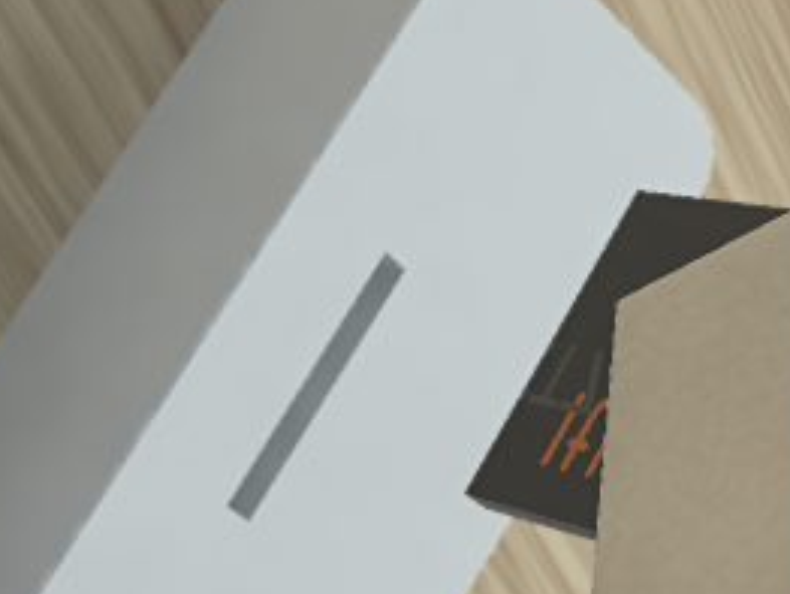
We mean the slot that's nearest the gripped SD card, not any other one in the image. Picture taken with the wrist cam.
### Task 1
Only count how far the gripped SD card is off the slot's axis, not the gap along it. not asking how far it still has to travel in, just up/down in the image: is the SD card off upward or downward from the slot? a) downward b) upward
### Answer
b
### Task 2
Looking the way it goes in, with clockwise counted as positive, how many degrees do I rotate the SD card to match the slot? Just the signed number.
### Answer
+2
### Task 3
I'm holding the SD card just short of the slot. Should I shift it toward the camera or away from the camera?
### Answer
I should shift it away from the camera.
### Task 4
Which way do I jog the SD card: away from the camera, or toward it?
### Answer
away
